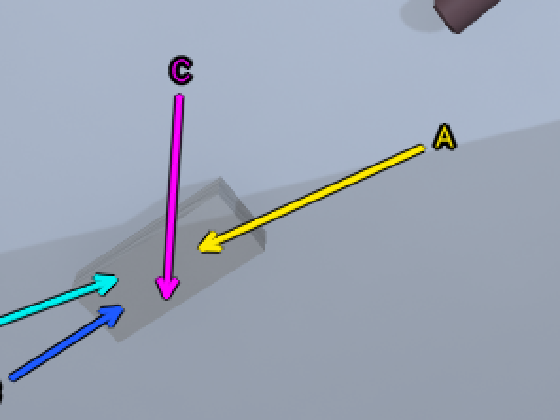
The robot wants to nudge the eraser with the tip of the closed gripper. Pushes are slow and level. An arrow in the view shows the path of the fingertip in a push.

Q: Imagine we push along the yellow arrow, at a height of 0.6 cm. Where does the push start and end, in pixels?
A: From [421, 148] to [202, 247]

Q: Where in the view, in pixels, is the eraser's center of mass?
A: [168, 261]

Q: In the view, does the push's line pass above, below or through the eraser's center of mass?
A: Through it

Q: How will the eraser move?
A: It slides along with almost no turn.
